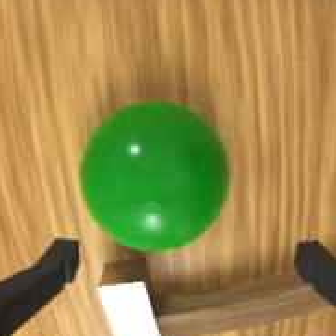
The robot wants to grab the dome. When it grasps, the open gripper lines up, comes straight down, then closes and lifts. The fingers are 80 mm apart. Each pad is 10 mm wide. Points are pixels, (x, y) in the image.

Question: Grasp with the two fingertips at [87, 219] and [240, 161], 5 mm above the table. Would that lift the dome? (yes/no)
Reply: yes
